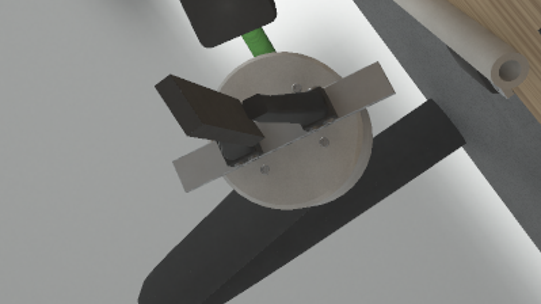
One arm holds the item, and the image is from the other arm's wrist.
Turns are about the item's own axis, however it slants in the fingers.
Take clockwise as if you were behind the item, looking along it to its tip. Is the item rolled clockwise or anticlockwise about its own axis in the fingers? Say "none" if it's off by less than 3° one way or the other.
clockwise
